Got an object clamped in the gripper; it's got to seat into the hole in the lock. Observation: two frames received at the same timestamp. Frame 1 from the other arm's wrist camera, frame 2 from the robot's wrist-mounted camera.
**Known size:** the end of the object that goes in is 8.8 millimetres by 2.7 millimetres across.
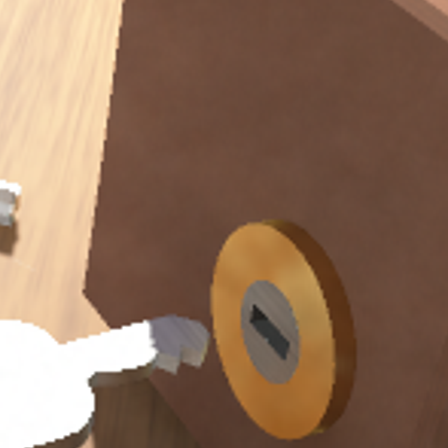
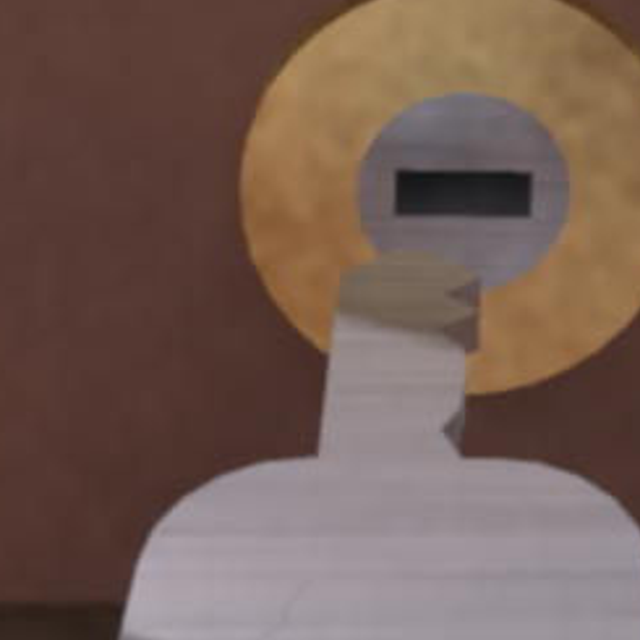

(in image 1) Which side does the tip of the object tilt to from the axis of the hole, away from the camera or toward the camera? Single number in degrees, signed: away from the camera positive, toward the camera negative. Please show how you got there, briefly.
If it were straight, the object would be seen about 60° from end-on
It's seen about 63° from end-on
Its tail end leans 63 - 60 = 3° away from the camera, so its tip points toward the camera
Answer: -3
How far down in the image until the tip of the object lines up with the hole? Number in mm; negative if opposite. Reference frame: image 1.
+1.6
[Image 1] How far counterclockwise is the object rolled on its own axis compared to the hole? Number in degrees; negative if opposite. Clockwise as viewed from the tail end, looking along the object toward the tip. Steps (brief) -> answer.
Across its tip, its midline runs from [202, 343] to [205, 327]
Matched to the hole, that would run from [202, 343] to [205, 327]
So it's rolled about 0°
Answer: 0
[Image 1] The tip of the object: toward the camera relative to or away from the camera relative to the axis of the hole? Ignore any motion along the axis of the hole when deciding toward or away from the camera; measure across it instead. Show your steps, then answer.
Image 1: tip at [203, 335], hole at [269, 332]
Image 2: tip at [411, 268], hole at [463, 193]
Let g be the gap along the axis, d the offset away from image 1's camera, and s the offset downward in image 1
s ≈ -1.6 mm
In image 1 it looks 9.1 mm out along the axis: 0.85 g + 0.53 d = 9.1
In image 2 it looks -3.4 mm across the axis (right is positive): -0.75 d + 0.66 s = -3.4
Solving: g = 8.8 mm, d = 3.1 mm
Answer: away
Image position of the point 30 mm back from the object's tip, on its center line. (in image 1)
[7, 391]
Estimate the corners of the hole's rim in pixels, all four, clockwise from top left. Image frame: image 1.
[254, 302], [290, 343], [285, 362], [249, 322]
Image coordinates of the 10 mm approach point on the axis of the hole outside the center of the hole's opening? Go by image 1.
[209, 346]
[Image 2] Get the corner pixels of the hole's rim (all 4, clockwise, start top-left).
[395, 169], [533, 171], [531, 217], [394, 215]
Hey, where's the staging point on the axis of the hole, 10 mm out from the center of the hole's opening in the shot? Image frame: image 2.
[464, 264]
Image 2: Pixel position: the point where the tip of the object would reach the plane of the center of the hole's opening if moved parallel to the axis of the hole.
[414, 206]
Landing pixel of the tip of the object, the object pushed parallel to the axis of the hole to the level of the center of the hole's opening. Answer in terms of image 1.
[255, 323]
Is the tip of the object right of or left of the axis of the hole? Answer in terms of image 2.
left
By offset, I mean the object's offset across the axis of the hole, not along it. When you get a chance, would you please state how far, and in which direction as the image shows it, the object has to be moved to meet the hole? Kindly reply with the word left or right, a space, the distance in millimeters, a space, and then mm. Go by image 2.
right 3.4 mm
